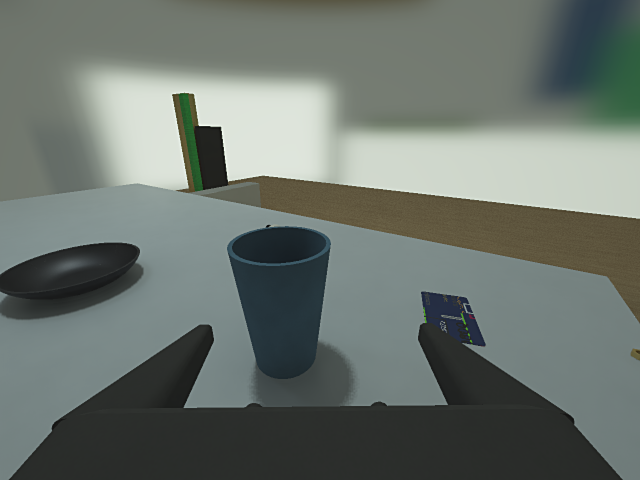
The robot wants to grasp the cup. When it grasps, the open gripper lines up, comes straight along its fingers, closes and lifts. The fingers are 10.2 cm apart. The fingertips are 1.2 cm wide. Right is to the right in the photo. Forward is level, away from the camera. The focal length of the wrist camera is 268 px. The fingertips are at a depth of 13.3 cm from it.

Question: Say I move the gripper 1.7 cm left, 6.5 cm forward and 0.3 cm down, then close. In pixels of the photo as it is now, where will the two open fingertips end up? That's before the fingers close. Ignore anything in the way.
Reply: (223, 273) and (365, 273)

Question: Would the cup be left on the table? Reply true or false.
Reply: true

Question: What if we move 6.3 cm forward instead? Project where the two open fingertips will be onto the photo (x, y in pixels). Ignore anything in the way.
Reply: (245, 271) and (388, 271)

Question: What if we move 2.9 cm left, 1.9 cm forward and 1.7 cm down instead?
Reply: (179, 334) and (354, 333)

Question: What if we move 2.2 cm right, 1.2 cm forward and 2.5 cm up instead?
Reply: (257, 276) and (461, 275)

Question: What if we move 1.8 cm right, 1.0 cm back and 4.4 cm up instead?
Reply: (233, 262) and (488, 261)

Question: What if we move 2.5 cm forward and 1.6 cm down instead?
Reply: (232, 325) and (401, 324)

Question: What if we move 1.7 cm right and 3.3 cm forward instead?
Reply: (260, 295) and (427, 294)

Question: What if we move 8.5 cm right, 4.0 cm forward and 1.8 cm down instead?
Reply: (369, 313) and (522, 312)
